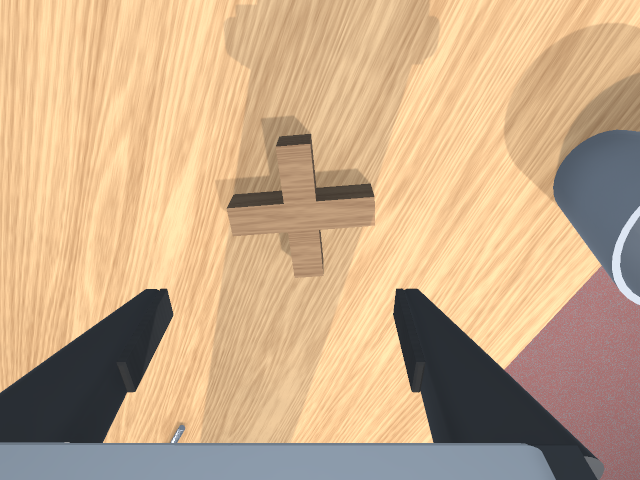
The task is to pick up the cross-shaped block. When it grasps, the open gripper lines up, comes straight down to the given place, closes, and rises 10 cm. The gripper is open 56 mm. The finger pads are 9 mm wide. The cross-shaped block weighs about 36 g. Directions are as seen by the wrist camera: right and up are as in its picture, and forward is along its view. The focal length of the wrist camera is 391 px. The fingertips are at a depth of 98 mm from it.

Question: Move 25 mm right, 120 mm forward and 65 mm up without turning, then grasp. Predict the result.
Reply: A finger hits the cross-shaped block on the way in.

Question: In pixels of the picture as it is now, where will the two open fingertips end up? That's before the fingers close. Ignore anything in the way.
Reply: (296, 151) and (397, 151)
